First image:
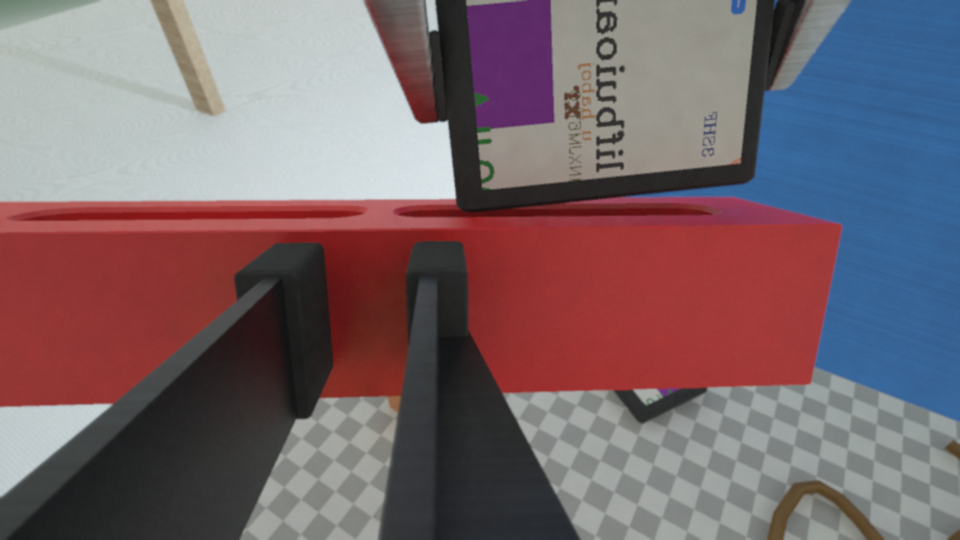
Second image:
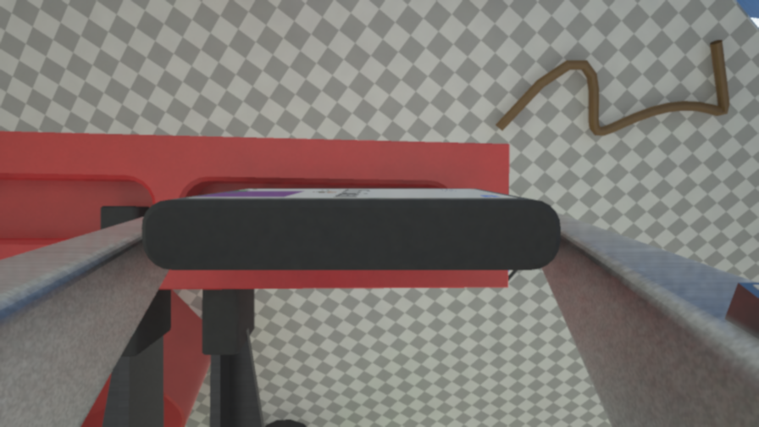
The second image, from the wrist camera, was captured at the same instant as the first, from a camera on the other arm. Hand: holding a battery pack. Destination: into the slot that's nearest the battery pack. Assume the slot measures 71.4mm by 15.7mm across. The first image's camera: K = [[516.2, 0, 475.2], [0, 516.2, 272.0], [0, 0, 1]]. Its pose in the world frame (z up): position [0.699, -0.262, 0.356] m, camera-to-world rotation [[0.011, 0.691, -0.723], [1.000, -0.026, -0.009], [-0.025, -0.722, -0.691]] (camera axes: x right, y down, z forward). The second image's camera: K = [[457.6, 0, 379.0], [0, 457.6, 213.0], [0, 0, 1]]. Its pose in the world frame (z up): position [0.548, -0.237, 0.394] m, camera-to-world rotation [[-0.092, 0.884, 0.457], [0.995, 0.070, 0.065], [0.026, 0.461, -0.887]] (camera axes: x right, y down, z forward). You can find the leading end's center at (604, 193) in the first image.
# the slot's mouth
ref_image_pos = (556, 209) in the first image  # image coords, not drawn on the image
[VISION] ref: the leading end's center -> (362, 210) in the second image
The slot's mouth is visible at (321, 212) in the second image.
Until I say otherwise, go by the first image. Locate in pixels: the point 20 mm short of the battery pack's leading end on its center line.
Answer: (604, 101)

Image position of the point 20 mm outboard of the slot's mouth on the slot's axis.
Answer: (561, 117)

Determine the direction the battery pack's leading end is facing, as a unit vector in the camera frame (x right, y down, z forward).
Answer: [0.09, 0.92, 0.37]

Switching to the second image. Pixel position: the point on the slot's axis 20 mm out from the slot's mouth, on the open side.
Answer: (318, 211)

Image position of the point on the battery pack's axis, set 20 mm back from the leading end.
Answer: (358, 218)

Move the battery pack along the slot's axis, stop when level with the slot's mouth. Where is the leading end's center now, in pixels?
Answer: (361, 210)

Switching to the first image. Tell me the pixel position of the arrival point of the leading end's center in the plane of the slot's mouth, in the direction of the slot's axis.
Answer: (603, 208)

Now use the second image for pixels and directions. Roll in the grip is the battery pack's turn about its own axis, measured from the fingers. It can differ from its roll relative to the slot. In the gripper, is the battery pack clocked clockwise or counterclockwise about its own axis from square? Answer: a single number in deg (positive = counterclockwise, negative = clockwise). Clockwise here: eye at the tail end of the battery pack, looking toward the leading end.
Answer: 0

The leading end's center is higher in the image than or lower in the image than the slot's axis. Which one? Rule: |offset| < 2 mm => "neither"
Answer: neither

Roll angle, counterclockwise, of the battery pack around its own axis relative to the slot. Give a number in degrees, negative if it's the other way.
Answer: 1

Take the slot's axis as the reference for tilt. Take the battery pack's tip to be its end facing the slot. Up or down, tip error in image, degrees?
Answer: Up 5°

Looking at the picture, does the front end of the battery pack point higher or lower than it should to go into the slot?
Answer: higher

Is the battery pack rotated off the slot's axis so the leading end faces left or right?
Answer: Right

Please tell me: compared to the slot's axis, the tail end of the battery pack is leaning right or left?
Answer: Left

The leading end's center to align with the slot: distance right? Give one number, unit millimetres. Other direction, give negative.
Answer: -10.8

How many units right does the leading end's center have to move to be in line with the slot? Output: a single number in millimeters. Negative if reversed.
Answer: -10.8

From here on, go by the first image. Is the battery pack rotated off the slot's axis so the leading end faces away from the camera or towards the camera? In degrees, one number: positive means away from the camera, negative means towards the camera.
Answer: 7

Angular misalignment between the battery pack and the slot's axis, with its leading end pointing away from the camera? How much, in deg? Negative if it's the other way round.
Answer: 7
